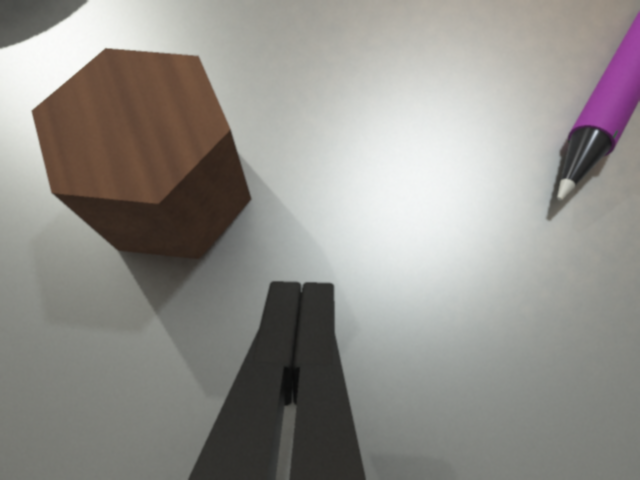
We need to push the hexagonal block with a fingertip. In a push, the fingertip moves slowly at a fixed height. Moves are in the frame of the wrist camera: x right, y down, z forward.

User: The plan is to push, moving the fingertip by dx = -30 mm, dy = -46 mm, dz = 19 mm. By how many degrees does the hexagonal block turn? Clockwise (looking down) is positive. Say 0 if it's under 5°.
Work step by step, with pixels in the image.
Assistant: The push goes from (302, 299) to (208, 145).
In the image, it goes mostly up.
The center of mass is at (155, 160). Projected to the push's height, it's at (141, 137).
The push's line passes right of the center of mass.
Pushing up, right of the center of mass, turns it counterclockwise.
Answer: -16

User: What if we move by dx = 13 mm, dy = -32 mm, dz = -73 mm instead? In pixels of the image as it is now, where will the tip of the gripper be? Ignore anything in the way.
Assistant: (391, 95)

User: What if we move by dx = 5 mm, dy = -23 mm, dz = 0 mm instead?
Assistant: (322, 215)

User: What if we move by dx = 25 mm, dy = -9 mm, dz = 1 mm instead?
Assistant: (393, 266)

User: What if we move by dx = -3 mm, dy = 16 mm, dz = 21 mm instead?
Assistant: (295, 340)
